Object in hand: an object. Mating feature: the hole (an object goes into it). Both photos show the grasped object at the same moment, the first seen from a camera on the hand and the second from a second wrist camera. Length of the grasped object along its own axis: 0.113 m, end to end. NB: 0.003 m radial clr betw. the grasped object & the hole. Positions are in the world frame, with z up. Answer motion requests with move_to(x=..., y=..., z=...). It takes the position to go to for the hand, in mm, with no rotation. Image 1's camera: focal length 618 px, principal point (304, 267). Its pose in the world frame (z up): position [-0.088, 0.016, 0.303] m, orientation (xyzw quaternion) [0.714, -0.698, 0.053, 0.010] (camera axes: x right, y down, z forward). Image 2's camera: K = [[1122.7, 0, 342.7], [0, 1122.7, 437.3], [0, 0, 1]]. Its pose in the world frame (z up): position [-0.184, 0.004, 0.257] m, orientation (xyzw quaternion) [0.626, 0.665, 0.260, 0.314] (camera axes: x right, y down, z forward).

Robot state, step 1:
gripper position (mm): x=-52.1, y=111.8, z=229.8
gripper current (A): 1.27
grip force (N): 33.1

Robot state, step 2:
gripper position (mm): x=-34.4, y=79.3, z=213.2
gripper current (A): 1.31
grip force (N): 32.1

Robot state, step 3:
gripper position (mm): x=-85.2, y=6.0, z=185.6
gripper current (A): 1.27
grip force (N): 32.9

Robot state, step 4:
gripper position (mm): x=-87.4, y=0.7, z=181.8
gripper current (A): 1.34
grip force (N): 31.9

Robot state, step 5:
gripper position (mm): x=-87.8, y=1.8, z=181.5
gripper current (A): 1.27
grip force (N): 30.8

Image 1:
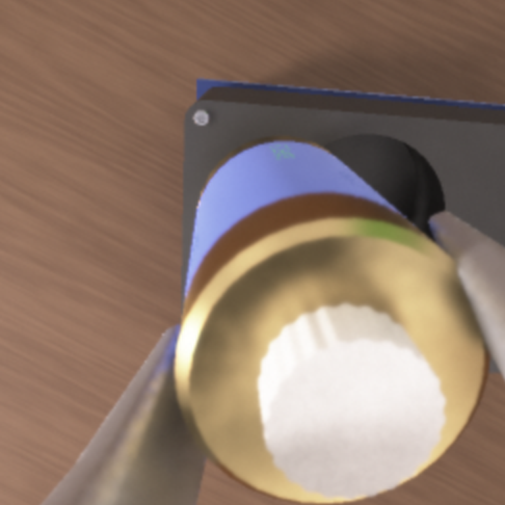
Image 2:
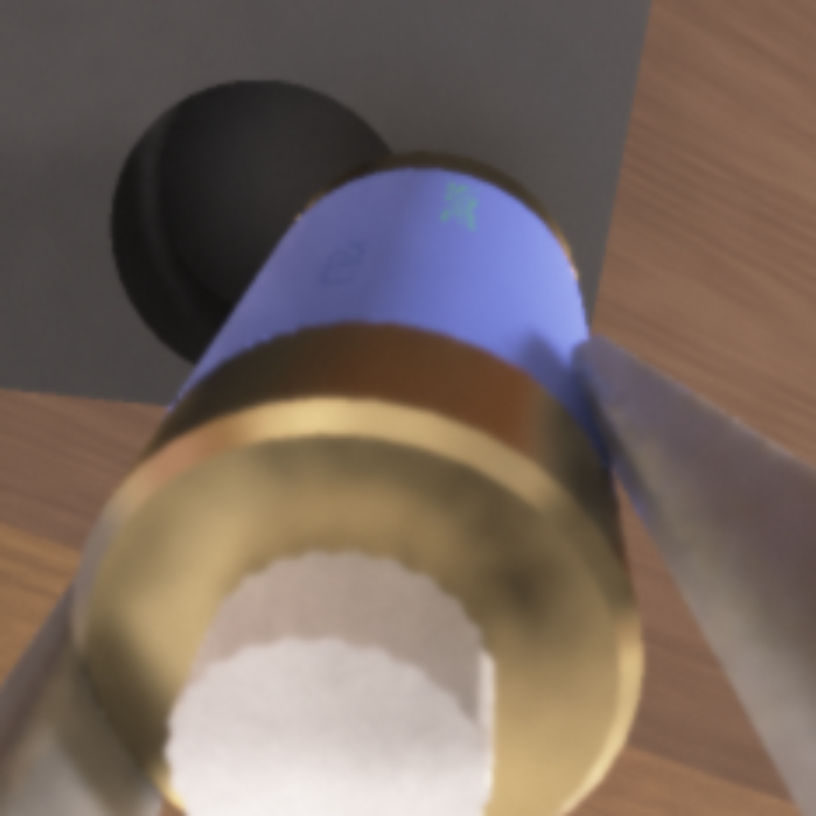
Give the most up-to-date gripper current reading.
1.27 A
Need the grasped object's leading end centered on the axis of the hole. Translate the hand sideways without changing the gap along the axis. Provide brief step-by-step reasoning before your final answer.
Now at x=-87.8, y=1.8, z=181.5
Move by x=-3.5, y=-29.1, z=-1.2
x: -87.8 - 3.5 = -91.3
y: 1.8 - 29.1 = -27.3
z: 181.5 - 1.2 = 180.3
=> move_to(x=-91.3, y=-27.3, z=180.3)
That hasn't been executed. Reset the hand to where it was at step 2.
move_to(x=-34.4, y=79.3, z=213.2)
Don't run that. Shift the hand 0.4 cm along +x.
move_to(x=-83.8, y=1.8, z=181.5)
